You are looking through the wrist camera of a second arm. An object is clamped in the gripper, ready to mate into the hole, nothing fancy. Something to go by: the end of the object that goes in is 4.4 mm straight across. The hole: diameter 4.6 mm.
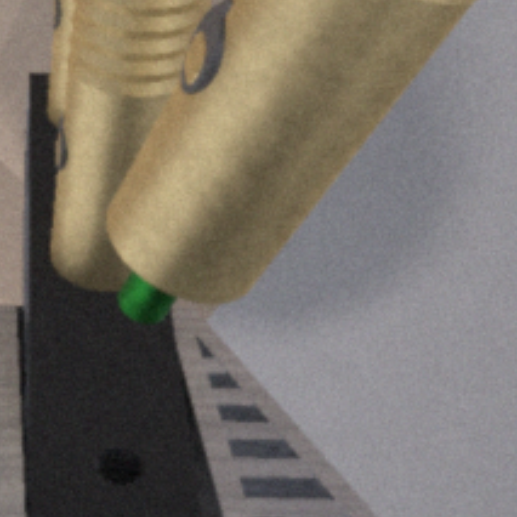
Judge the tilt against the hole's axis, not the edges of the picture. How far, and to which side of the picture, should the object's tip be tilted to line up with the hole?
17° to the right

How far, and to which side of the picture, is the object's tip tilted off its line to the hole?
17° to the left

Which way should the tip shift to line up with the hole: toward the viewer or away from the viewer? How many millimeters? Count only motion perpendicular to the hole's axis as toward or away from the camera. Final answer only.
toward, 3 mm

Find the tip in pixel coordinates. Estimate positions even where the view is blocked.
[140, 305]

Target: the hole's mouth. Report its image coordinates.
[120, 465]

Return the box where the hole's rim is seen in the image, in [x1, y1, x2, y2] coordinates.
[96, 447, 143, 484]

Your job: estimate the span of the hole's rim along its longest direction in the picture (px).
48 px

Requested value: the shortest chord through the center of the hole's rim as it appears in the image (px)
36 px

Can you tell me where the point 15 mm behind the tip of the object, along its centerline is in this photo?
[231, 167]

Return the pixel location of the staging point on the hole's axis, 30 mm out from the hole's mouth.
[172, 215]

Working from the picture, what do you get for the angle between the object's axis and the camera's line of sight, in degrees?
51°

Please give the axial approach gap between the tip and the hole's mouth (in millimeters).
19 mm

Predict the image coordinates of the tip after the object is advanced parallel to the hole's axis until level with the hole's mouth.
[113, 444]
